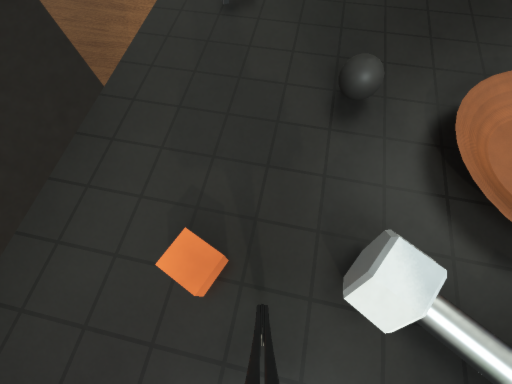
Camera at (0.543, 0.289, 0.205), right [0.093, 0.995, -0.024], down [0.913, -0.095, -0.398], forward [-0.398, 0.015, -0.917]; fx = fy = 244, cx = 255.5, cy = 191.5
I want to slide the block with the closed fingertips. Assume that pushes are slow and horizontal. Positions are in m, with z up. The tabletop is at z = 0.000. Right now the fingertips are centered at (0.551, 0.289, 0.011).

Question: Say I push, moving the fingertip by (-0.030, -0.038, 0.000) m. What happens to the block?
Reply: It slides along with almost no turn.

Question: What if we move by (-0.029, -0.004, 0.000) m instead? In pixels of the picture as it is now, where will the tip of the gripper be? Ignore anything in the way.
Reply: (252, 268)

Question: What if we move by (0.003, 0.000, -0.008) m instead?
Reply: (262, 313)
